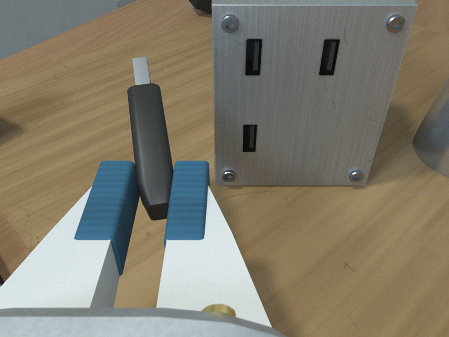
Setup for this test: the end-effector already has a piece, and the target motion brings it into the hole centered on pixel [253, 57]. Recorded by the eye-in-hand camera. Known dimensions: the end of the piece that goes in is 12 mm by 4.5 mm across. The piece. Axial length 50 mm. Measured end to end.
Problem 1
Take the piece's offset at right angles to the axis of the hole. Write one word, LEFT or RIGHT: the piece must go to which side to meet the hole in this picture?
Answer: RIGHT
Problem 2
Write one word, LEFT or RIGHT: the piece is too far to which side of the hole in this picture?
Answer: LEFT
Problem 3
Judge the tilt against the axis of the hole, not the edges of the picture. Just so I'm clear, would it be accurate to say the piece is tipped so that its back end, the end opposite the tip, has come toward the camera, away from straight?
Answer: No
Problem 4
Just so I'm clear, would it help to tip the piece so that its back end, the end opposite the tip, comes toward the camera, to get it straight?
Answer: Yes
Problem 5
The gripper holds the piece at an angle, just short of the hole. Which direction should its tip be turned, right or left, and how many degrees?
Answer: Right, 14 degrees
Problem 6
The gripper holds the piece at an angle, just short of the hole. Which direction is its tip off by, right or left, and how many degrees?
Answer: Left, 14 degrees
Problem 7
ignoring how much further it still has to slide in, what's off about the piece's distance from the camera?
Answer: it's too far
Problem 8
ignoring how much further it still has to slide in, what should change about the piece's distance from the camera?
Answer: make it closer
